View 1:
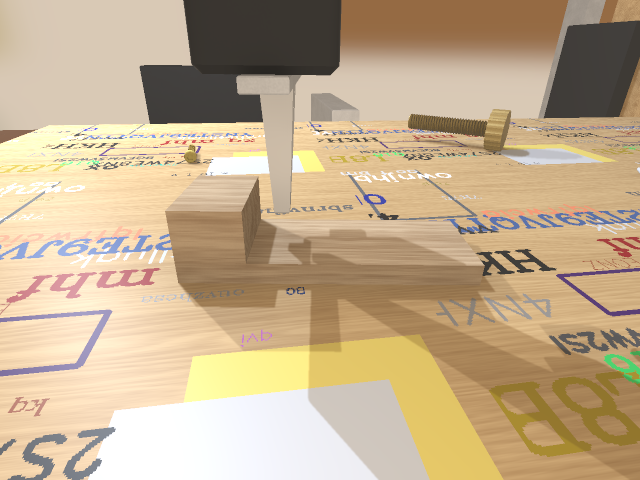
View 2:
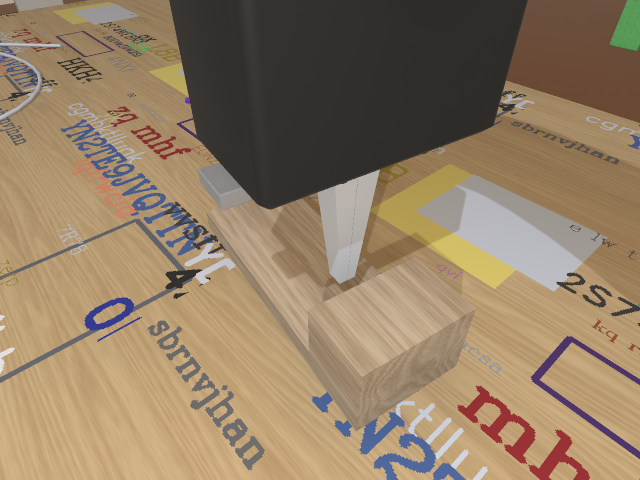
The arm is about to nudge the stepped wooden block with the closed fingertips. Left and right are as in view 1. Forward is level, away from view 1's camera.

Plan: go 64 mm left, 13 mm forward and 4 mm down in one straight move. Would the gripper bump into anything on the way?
Yes
